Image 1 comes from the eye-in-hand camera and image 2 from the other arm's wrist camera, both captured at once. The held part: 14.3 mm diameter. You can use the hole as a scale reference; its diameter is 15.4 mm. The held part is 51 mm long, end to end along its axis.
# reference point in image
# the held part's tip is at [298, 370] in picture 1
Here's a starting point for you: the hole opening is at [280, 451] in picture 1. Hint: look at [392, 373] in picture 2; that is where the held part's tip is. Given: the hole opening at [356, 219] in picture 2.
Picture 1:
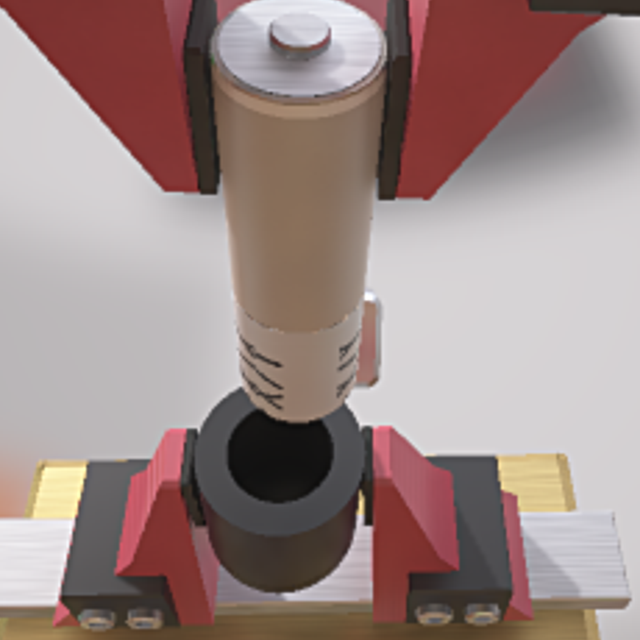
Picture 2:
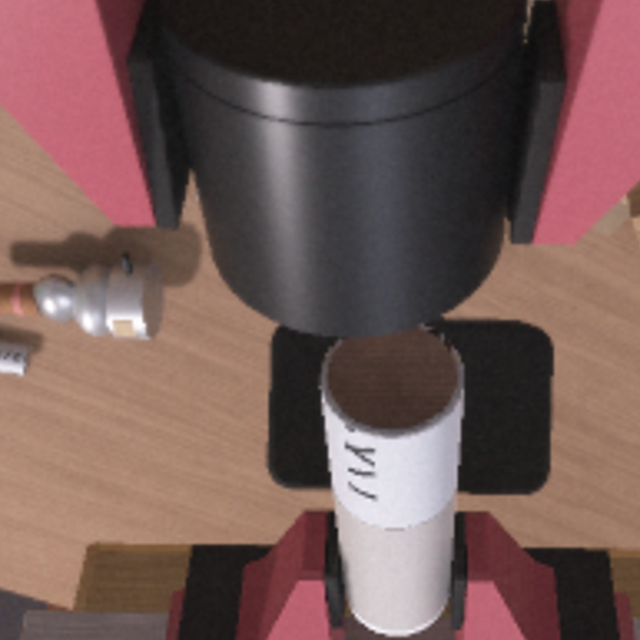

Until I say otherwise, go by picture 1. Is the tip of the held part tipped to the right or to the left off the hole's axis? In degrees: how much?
0°
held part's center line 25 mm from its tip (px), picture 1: [299, 242]
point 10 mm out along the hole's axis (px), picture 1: [279, 417]
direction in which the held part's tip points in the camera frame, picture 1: [-0.06, 0.65, 0.76]
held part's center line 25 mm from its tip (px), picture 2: [395, 495]
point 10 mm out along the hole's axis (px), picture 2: [361, 296]
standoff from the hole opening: 22.2 mm
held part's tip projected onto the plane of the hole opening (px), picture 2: [388, 219]
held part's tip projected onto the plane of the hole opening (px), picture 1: [298, 451]
